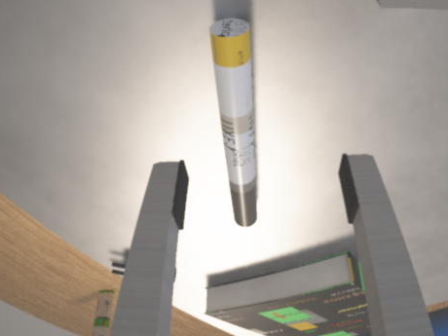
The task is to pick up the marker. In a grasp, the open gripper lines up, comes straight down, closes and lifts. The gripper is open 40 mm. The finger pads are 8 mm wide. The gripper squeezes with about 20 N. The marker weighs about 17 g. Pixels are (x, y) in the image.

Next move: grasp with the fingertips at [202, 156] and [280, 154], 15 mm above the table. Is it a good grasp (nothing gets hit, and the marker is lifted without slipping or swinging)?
No
